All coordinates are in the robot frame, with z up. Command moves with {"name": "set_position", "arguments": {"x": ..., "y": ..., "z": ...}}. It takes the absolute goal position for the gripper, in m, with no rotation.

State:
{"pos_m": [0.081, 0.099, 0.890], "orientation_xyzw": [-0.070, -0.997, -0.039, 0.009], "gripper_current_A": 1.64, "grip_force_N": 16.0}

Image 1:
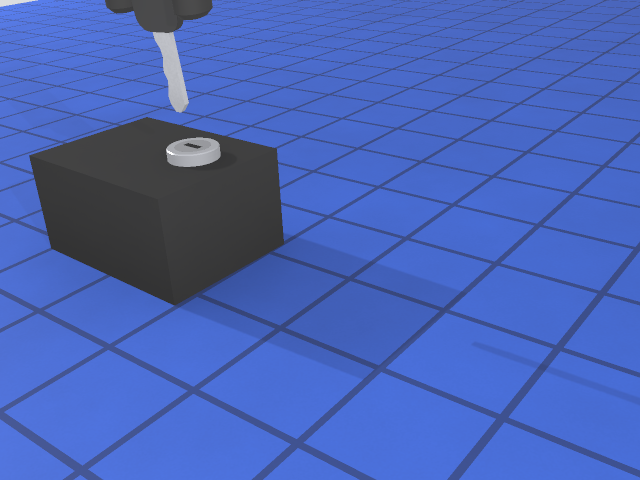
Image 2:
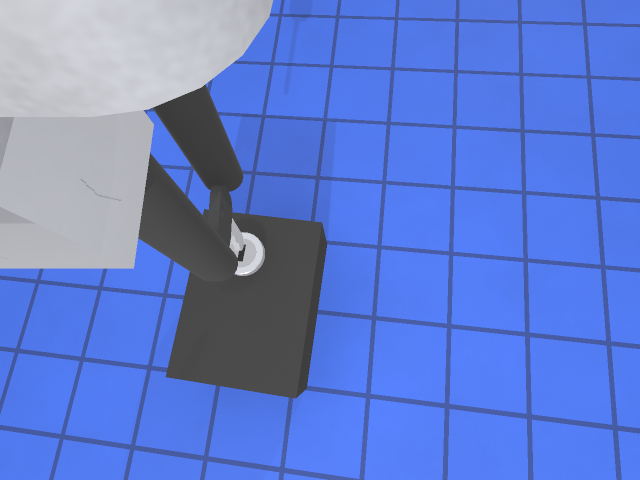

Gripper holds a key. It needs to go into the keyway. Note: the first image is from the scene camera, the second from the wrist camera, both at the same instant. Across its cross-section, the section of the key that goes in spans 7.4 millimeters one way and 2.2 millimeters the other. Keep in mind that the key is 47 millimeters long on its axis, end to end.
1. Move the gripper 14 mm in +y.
{"name": "set_position", "arguments": {"x": 0.081, "y": 0.113, "z": 0.890}}
